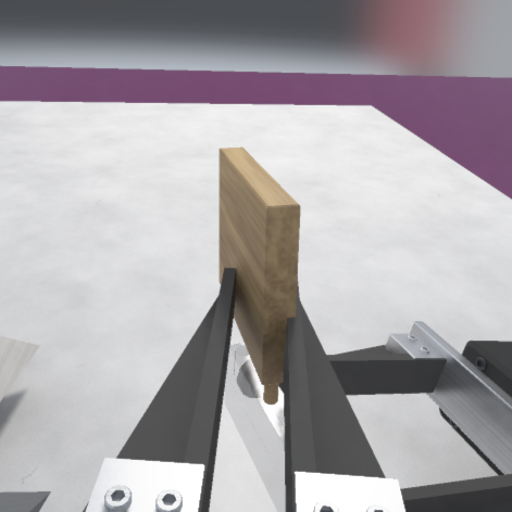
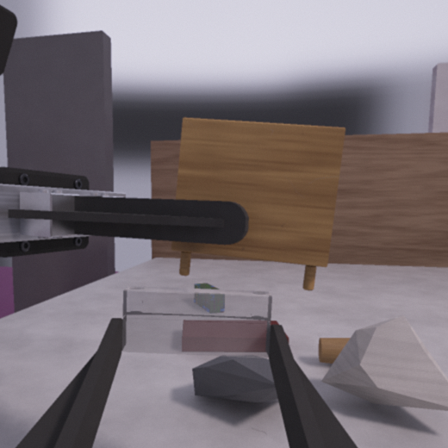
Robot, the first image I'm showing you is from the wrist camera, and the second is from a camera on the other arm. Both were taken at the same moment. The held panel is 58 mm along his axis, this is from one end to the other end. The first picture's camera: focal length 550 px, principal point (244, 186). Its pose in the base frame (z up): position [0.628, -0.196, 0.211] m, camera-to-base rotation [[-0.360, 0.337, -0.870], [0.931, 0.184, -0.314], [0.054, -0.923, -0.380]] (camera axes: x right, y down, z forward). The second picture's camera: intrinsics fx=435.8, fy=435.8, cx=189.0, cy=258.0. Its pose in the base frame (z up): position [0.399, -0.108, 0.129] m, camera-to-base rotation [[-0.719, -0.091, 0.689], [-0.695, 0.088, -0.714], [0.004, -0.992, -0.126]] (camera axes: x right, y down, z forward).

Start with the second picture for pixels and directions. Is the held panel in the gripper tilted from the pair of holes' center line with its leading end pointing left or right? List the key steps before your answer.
Leading end at (244, 282)
50 mm back along its center line: (259, 147)
If it were straight, that would be at (251, 147)
The difference has a component of 7.9 px right
At about 2.77 px/mm, that's 7.9 / 2.77 = 2.9 mm
Its rear end leans asin(2.9 / 50) = 3° that way, so its leading end points left
Answer: Left
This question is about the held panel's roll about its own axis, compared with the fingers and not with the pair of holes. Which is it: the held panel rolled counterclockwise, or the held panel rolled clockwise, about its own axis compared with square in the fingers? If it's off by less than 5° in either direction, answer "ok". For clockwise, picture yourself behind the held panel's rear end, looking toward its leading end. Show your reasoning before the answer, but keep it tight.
Across its leading end, its midline runs from (179, 274) to (313, 290)
Square in the fingers, that would run from (185, 272) to (312, 293)
So it's rolled about 17° counterclockwise
Answer: Counterclockwise
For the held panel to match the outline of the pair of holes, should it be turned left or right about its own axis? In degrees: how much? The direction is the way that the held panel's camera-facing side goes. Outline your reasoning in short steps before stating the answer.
Across its leading end, its midline runs from (179, 274) to (313, 290)
Matched to the pair of holes, that would run from (178, 276) to (311, 288)
So it's rolled about 8° left
Answer: 8° right
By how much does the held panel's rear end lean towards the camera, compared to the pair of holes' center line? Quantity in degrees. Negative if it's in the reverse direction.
0
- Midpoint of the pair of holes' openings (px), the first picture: (272, 400)
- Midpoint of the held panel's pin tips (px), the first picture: (249, 351)
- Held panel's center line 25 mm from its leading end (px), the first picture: (251, 279)
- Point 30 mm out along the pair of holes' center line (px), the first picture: (279, 310)
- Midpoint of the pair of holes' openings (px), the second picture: (197, 290)
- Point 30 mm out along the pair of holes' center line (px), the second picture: (200, 211)
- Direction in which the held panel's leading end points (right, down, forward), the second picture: [-0.09, 0.99, 0.12]
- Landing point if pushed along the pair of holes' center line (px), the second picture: (244, 292)
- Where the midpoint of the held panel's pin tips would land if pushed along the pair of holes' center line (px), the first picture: (249, 361)
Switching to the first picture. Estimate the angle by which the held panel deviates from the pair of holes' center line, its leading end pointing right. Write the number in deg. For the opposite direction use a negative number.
2
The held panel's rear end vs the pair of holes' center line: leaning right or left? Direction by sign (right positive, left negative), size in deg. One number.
-2
